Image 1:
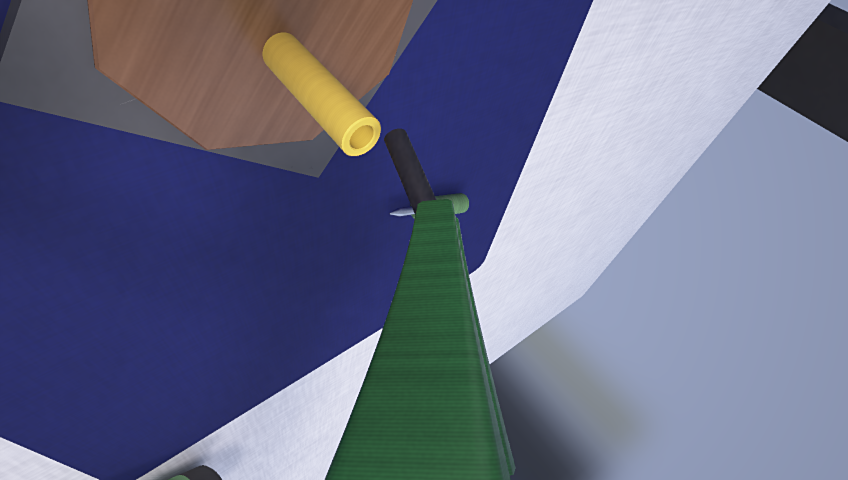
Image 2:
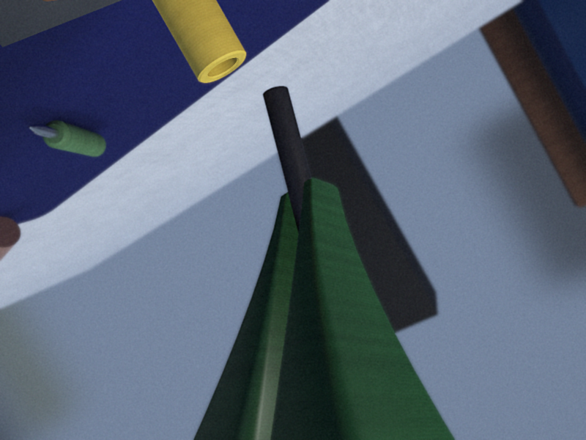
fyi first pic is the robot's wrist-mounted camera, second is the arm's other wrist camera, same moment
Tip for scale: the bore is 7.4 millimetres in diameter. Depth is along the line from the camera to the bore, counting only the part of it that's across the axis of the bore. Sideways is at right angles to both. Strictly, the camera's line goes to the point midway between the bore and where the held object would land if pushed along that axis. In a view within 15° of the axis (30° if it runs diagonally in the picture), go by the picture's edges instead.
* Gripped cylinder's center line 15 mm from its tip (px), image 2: (292, 156)
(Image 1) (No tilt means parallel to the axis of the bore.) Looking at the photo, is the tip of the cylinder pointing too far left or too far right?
It's pointing too far right.
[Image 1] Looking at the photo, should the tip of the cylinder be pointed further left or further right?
It should be pointed further left.
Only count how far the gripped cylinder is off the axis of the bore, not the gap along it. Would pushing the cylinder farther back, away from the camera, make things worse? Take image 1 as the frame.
No
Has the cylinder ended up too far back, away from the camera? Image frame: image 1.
No
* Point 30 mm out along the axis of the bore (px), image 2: (291, 187)
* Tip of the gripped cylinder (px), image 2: (275, 91)
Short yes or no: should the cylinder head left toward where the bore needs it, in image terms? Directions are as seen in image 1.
Yes
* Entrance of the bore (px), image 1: (362, 138)
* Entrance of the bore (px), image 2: (223, 68)
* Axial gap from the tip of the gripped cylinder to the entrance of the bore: 10.2 mm
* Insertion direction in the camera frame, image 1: [-0.61, -0.68, 0.42]
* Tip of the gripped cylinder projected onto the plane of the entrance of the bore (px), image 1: (371, 113)
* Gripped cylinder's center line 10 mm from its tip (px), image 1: (409, 169)
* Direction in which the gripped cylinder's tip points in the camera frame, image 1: [-0.36, -0.86, 0.37]
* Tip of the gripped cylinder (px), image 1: (395, 136)
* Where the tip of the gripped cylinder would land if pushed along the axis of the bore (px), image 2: (252, 51)
